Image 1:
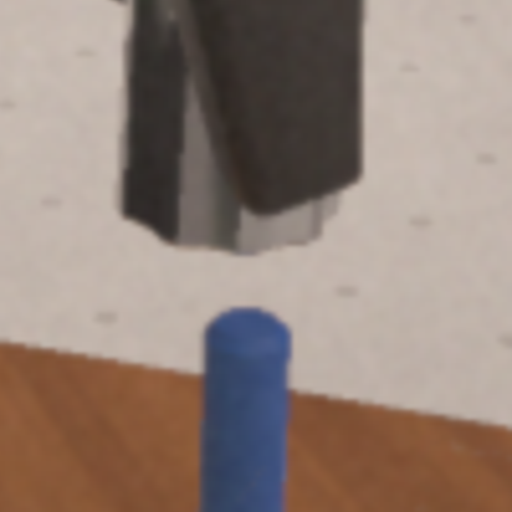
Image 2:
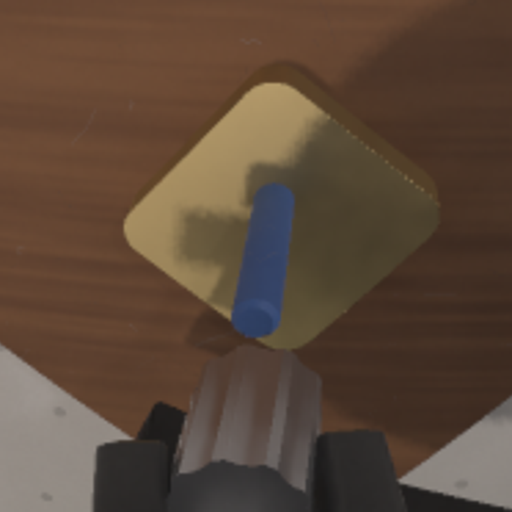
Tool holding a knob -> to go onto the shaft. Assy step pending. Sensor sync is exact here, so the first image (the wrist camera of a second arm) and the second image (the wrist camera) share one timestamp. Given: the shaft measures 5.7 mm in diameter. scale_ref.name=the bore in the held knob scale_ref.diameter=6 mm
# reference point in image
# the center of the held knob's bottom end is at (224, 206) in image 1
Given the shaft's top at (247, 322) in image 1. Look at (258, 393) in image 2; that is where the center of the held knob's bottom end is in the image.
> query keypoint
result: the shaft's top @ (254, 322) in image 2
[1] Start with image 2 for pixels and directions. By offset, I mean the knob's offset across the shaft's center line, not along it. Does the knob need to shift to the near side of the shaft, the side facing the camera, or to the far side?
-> near

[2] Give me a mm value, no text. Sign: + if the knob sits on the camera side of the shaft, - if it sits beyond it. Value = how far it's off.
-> -2.5

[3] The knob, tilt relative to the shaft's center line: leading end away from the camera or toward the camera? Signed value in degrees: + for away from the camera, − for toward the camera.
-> +3
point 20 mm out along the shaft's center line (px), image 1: (257, 37)
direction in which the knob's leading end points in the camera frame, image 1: [-0.04, 0.95, 0.32]
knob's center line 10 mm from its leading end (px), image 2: (247, 452)
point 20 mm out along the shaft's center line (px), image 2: (234, 439)
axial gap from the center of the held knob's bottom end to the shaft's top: 9.6 mm
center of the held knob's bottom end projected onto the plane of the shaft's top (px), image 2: (266, 340)
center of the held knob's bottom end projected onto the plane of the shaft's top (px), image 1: (220, 341)
